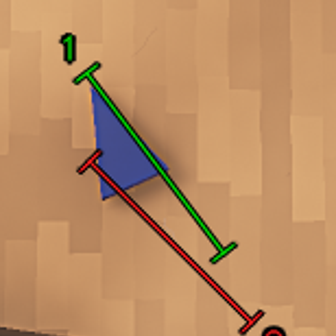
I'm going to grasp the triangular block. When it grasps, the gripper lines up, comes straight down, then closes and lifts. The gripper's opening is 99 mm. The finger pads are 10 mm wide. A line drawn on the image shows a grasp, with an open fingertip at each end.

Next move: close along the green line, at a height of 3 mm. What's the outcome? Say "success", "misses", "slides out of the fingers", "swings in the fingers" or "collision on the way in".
success
